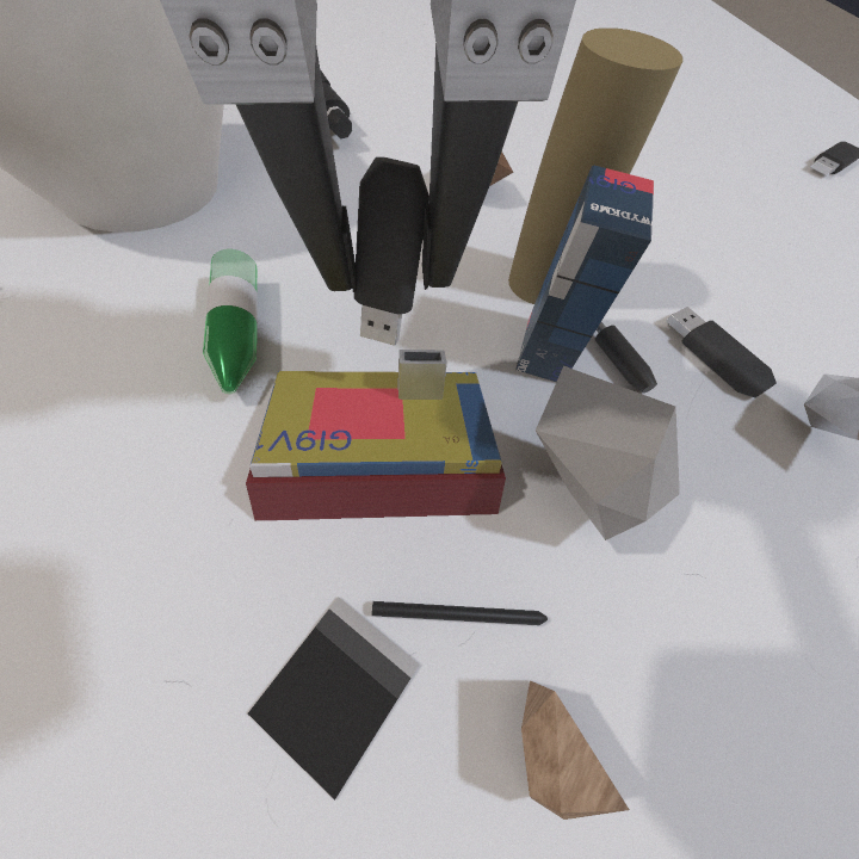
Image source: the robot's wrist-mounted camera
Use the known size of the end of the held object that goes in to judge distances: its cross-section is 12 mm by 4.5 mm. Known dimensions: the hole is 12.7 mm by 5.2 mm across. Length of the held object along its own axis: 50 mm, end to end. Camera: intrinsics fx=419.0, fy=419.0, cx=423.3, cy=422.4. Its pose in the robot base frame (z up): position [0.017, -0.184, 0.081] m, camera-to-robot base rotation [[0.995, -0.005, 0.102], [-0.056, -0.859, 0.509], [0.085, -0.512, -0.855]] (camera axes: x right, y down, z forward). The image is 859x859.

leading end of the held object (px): (379, 338)
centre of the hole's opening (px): (422, 356)
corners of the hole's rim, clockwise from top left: (403, 352), (440, 352), (441, 361), (404, 360)
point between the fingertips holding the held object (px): (389, 278)
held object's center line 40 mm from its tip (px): (393, 204)
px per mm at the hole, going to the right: 2.9
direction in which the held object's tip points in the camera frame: [-0.16, 0.74, 0.65]
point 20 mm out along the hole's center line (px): (426, 302)
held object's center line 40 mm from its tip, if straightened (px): (378, 204)
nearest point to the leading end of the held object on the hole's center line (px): (424, 336)
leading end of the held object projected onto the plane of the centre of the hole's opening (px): (379, 358)
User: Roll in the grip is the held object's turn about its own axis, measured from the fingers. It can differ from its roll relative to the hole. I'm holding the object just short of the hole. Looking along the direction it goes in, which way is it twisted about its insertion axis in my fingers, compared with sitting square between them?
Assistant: Clockwise
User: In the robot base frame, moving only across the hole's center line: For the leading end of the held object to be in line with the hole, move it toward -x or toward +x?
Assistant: +x
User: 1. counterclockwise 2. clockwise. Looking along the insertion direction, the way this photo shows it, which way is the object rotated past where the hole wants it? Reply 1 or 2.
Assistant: 2
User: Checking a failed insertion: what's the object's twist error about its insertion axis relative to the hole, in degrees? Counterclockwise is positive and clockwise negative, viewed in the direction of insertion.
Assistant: -19°
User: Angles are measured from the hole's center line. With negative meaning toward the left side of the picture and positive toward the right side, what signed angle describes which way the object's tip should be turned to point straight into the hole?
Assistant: +5°
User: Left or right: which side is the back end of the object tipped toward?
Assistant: Right
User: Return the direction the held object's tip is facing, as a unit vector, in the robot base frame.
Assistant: [-0.09, -0.30, -0.95]
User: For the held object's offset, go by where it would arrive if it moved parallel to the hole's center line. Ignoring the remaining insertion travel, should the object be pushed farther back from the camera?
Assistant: Yes.
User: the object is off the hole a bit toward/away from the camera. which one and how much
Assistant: toward, 2 mm
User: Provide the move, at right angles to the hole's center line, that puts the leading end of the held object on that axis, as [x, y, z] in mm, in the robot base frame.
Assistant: [14.7, 1.4, -0.4]
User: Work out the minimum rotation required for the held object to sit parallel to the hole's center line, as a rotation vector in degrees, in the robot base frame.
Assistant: [1, -5, 2]
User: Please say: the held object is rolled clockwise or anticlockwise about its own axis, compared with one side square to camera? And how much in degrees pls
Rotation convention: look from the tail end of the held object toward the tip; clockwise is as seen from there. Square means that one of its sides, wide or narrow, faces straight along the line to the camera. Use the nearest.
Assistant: clockwise, 16°
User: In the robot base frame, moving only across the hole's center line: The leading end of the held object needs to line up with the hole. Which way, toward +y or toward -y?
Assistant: +y
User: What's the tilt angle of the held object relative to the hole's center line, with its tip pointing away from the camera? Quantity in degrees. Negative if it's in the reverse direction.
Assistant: -1
